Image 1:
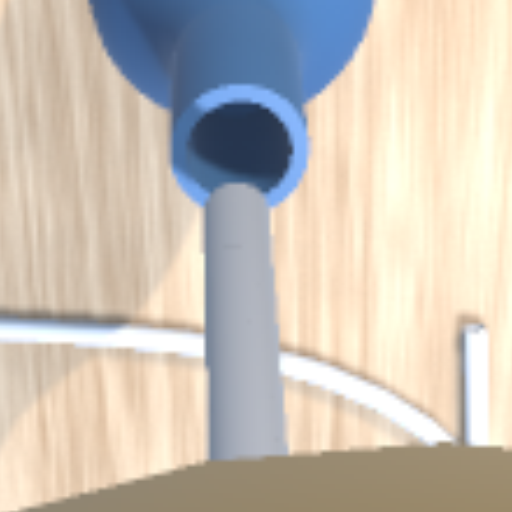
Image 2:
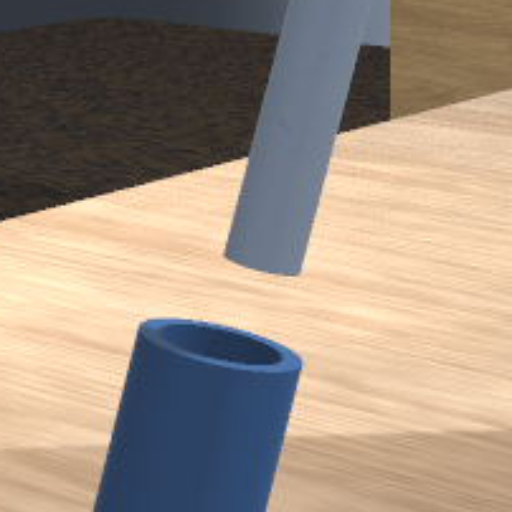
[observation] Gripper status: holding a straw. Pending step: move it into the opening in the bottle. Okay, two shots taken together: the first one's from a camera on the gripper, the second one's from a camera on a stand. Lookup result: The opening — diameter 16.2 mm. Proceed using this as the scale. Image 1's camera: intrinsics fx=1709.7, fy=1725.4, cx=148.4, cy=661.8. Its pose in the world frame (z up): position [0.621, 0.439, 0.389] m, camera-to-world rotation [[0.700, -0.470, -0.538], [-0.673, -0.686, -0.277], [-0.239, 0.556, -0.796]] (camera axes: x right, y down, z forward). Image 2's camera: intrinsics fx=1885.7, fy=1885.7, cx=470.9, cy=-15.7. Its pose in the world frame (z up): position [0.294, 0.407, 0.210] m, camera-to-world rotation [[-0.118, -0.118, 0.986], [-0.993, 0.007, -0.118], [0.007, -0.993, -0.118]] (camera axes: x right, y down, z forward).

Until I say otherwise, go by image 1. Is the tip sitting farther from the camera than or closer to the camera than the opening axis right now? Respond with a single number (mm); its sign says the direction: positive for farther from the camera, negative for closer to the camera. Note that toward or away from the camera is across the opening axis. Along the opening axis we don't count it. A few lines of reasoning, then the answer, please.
Image 1: tip at x=236, y=213, opening at x=239, y=152
Image 2: tip at x=261, y=263, opening at x=220, y=344
Let g be the gap along the axis, d the offset away from image 1's camera, and s the offset to the right in image 1
s ≈ -0.8 mm
In image 1 it looks 8.6 mm out along the axis: 0.44 g + 0.9 d = 8.6
In image 2 it looks 10.7 mm out along the axis: 0.97 g - 0.14 d + 0.18 s = 10.7
Solving: g = 11.7 mm, d = 3.8 mm
Answer: 3.8
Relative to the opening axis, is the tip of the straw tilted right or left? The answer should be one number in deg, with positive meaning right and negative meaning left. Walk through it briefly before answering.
Tip at x=236, y=213
50 mm back along its center line: x=245, y=408
If it were straight, that would be at x=242, y=405
The difference has a component of 2.7 px right
At about 7.88 px/mm, that's 2.7 / 7.88 = 0.3 mm
Its rear end leans asin(0.3 / 50) = 0° that way
Answer: 0
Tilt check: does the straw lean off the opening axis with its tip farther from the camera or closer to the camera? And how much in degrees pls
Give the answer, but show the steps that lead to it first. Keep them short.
If it were straight, the straw would be seen about 28° from end-on
It's seen about 29° from end-on
Its rear end leans 29 - 28 = 1° farther from the camera, so its tip points closer to the camera
Answer: Closer, 1°
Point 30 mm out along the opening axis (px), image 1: x=243, y=252
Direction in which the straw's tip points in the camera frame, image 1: [0.01, -0.68, 0.73]
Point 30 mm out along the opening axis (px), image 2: x=277, y=114
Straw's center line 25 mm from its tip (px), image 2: x=312, y=70
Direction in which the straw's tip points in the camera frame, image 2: [-0.25, 0.97, 0.02]
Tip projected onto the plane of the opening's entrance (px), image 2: x=239, y=354
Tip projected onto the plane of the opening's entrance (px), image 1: x=234, y=176
